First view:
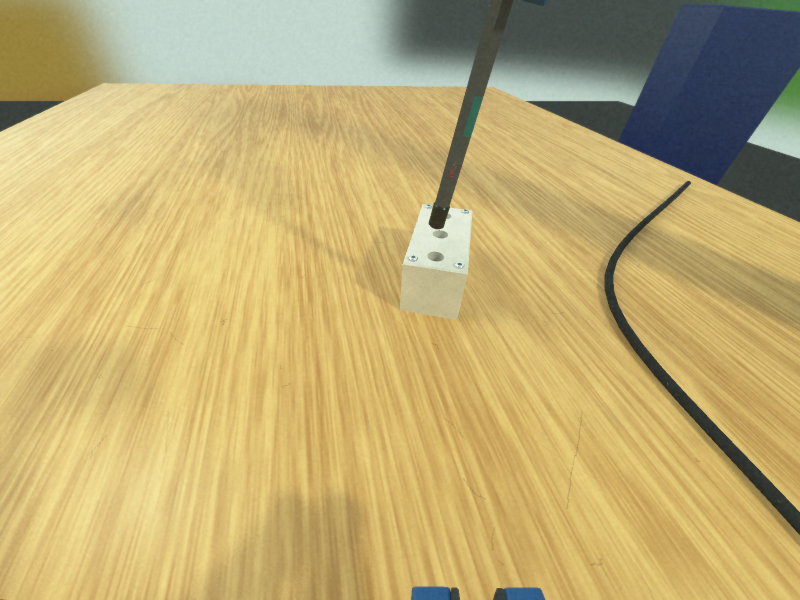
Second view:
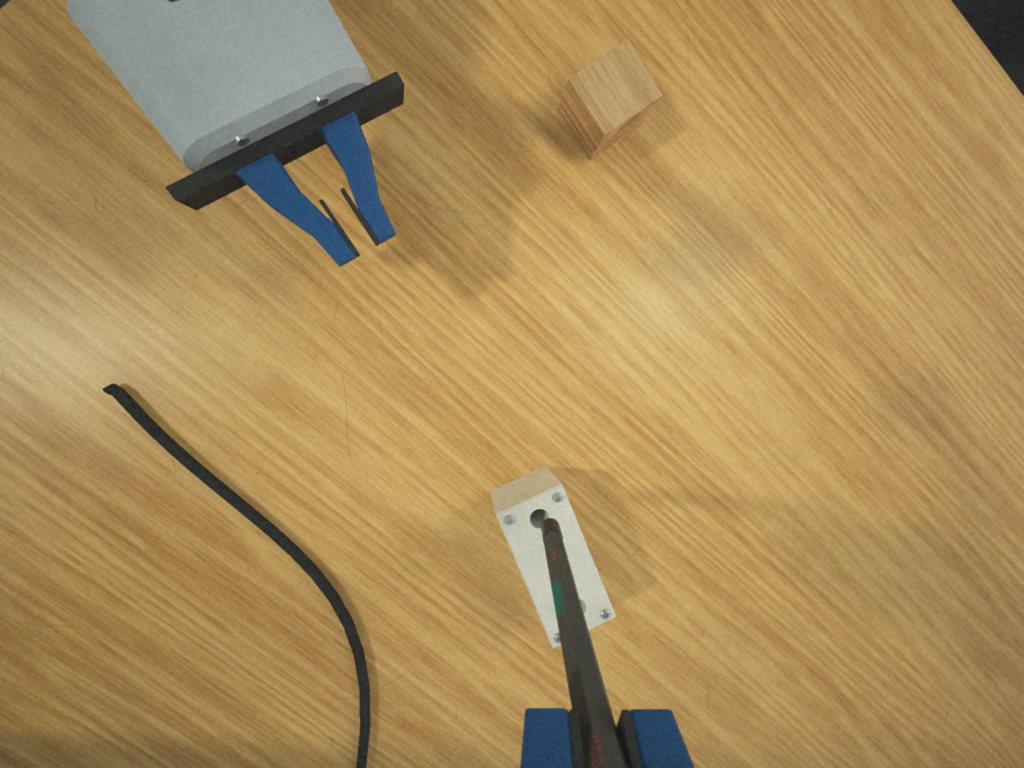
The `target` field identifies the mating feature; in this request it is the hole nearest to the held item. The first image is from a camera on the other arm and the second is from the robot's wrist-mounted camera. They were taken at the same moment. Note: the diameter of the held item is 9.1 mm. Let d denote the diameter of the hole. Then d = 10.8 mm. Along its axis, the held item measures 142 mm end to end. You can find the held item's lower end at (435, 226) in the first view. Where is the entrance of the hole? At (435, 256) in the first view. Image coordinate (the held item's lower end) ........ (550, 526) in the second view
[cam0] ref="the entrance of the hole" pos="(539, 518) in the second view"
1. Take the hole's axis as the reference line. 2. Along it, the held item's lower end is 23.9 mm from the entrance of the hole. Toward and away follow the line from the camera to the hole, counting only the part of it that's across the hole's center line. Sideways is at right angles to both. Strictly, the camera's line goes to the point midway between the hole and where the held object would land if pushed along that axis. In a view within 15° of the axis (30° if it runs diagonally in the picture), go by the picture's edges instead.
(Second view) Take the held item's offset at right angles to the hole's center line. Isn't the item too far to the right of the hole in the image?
Yes

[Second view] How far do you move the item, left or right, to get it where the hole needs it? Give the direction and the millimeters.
3 mm left

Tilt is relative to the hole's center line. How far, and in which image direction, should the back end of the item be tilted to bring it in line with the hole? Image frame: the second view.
7.4° to the right

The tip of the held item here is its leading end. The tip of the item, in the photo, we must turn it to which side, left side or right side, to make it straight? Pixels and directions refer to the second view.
left

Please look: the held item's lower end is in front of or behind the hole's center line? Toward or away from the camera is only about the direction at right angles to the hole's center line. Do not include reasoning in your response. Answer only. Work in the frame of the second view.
in front
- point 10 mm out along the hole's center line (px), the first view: (437, 242)
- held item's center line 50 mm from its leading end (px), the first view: (462, 134)
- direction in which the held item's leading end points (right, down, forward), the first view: [-0.17, 0.69, 0.70]
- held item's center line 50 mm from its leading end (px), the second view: (564, 588)
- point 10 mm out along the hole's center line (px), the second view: (543, 526)
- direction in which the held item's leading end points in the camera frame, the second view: [0.00, -0.05, 1.00]
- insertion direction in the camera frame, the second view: [-0.13, -0.03, 0.99]
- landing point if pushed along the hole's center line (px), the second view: (539, 508)
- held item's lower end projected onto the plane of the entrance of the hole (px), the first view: (431, 260)
